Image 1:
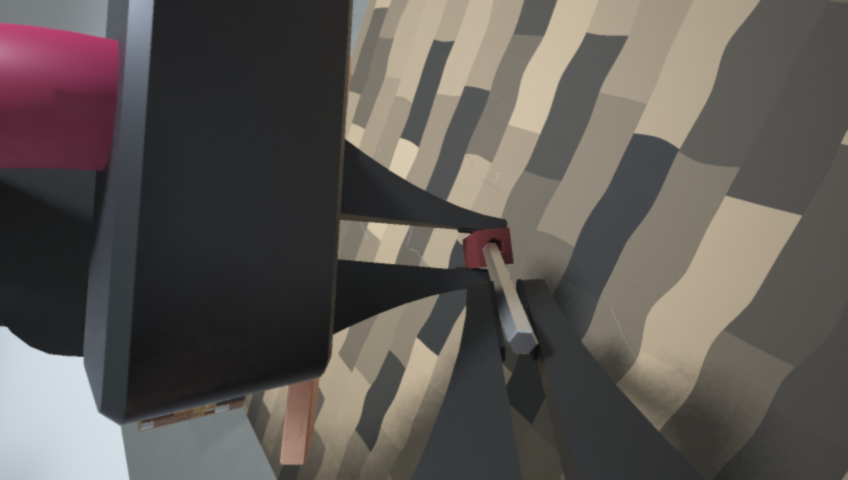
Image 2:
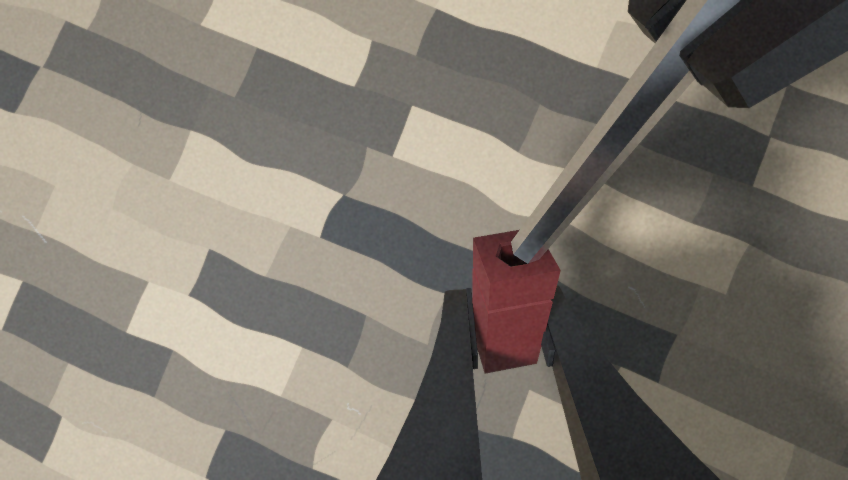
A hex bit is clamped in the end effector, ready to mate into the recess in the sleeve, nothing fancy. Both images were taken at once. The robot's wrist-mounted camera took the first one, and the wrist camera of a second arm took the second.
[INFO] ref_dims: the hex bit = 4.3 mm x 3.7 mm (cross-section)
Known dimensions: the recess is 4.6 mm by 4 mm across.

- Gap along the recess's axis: 1.6 mm
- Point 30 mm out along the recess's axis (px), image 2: [544, 1]
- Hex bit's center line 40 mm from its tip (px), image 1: [517, 326]
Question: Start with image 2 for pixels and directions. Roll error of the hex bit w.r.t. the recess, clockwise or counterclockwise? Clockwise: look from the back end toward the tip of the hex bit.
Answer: Counterclockwise
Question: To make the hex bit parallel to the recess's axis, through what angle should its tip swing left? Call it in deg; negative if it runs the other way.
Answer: -22
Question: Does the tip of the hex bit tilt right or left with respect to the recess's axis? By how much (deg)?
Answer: Left, 22 degrees
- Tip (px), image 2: [524, 251]
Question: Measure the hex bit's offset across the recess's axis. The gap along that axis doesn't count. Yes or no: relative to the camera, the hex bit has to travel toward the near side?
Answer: No
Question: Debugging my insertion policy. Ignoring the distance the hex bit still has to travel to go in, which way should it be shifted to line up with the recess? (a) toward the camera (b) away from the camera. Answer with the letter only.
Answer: b
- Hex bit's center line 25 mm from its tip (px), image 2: [666, 72]
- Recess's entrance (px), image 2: [514, 253]
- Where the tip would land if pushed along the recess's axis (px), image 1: [489, 250]
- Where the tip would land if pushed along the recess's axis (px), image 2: [522, 260]
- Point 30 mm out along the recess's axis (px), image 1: [534, 234]
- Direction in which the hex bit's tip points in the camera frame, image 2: [-0.28, 0.63, 0.73]
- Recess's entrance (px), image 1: [495, 247]
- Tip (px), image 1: [490, 249]
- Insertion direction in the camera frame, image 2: [0.08, 0.72, 0.69]
